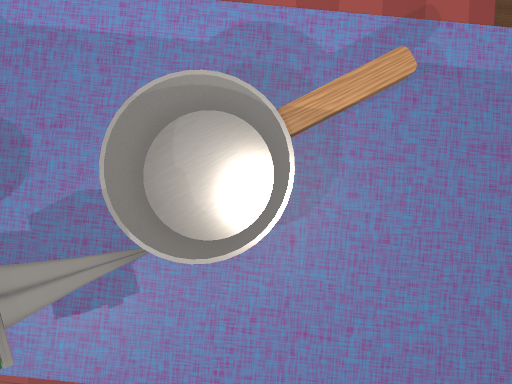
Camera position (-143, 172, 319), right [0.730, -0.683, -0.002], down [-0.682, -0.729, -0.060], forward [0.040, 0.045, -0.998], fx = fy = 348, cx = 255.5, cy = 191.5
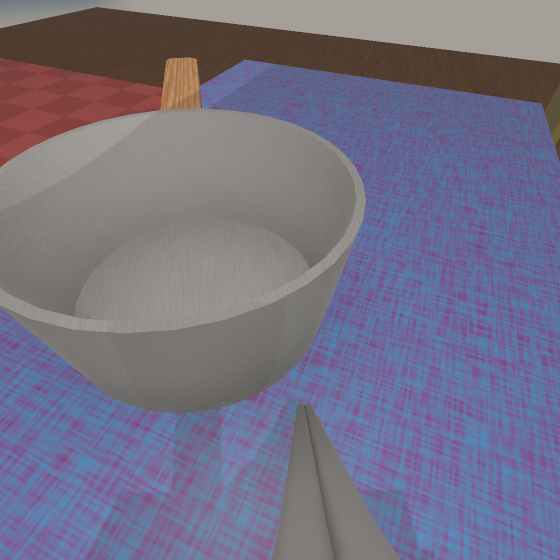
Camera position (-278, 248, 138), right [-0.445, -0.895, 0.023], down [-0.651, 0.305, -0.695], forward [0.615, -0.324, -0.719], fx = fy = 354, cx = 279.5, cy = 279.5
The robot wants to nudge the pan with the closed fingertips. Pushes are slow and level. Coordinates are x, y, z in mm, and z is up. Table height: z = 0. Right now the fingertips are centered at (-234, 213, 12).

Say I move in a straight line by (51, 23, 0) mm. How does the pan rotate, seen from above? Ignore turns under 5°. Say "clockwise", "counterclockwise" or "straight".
clockwise

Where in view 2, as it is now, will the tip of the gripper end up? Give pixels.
(199, 332)

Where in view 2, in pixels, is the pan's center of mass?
(193, 249)

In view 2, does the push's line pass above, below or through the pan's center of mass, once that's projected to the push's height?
Below it

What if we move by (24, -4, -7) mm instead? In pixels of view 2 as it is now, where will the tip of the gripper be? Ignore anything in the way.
(282, 366)
